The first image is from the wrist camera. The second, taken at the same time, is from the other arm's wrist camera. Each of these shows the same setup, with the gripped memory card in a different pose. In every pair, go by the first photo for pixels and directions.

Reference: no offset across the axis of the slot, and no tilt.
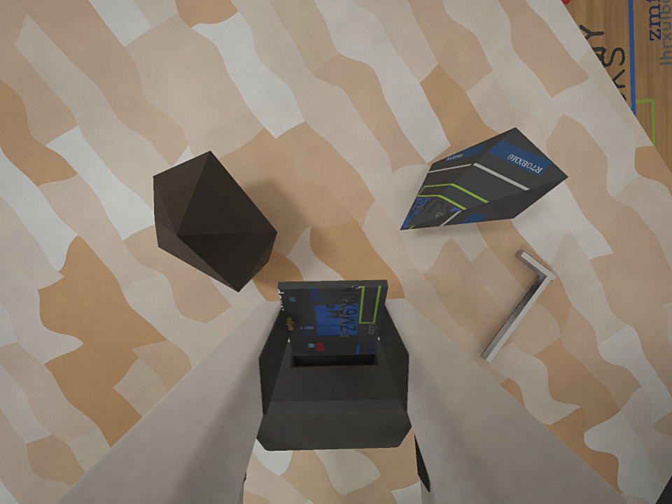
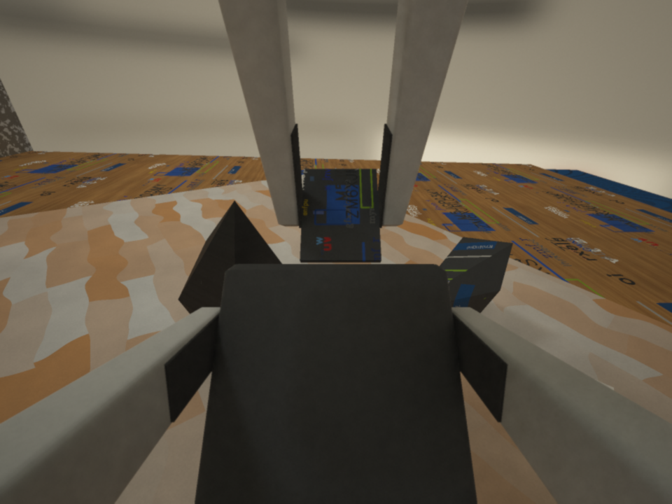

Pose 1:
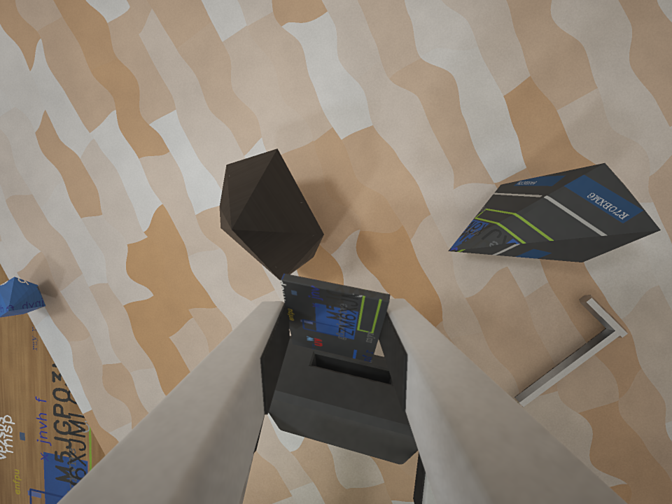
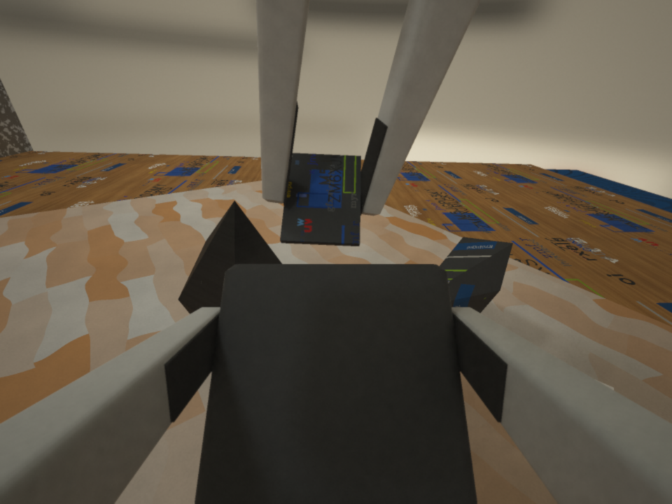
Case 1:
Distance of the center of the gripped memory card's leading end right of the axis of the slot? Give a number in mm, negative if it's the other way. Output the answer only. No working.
-6.1
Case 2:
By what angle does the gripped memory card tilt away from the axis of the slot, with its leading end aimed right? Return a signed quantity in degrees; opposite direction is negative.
-2
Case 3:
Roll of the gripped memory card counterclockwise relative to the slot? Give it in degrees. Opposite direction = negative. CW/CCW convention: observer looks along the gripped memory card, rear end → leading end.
1
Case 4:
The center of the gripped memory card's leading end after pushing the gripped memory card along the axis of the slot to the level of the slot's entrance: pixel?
(332, 363)

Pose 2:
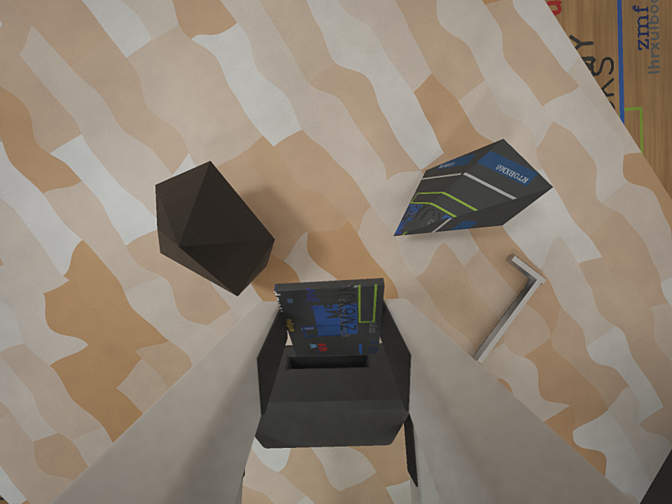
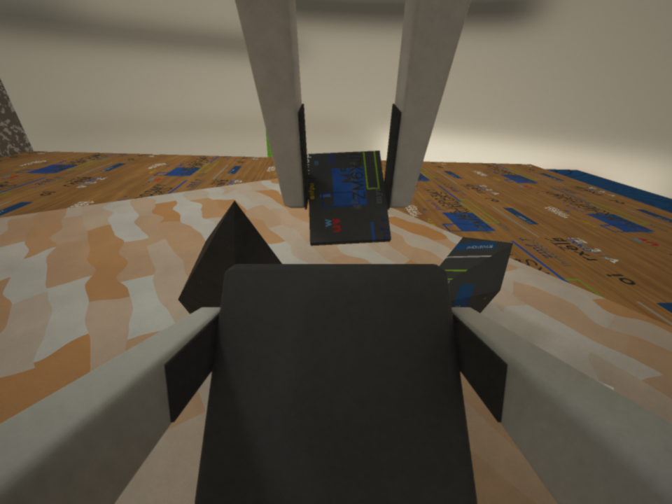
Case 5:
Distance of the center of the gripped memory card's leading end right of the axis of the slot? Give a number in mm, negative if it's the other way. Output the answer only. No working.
3.0
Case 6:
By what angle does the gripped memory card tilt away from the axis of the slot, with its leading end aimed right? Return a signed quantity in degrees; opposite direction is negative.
3
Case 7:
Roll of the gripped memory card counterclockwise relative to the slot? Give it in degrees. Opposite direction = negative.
0
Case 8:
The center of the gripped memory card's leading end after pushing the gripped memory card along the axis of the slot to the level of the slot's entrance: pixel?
(337, 365)

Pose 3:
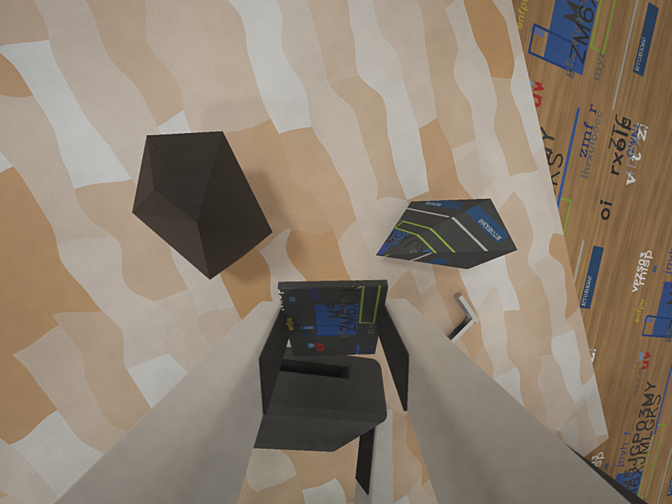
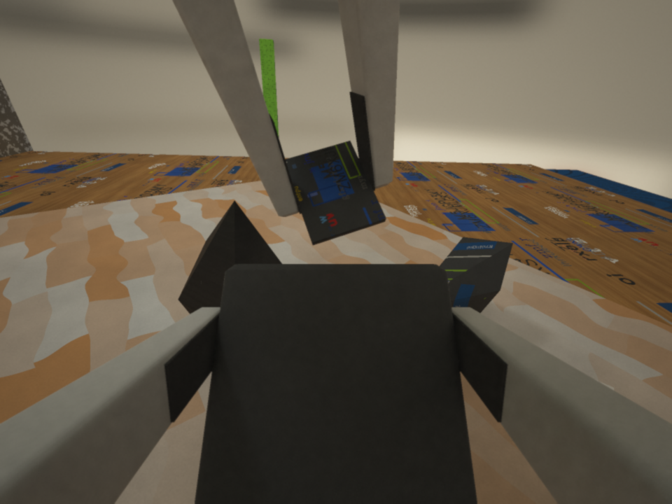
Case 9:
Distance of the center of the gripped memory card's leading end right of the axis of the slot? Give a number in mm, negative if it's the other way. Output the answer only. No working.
2.9
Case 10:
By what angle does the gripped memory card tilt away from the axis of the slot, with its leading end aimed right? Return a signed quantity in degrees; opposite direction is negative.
20
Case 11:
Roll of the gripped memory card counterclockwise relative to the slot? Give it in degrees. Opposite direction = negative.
0
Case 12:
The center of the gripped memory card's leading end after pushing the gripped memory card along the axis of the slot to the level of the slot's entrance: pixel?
(320, 369)

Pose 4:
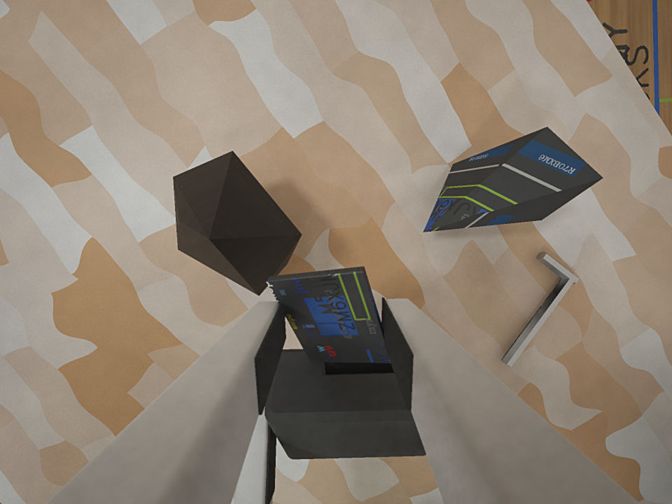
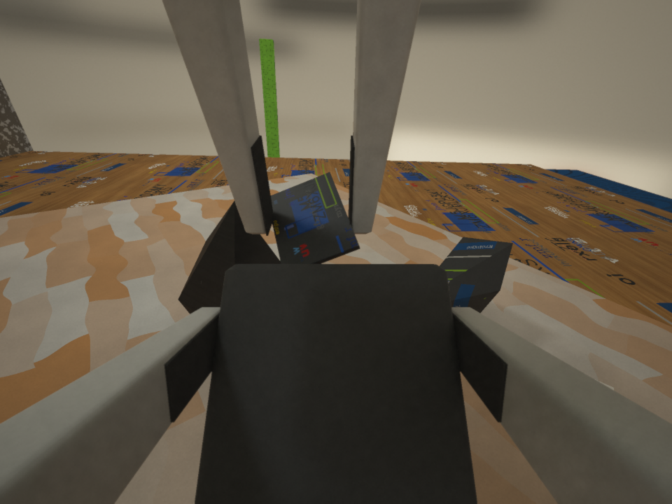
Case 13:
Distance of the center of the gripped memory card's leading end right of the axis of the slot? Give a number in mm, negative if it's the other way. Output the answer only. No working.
-5.4
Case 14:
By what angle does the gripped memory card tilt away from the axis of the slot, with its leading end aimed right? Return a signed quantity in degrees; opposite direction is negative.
18
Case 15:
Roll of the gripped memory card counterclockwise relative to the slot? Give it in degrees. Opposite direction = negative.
-12
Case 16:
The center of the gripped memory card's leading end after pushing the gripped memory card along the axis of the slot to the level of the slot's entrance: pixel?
(349, 366)
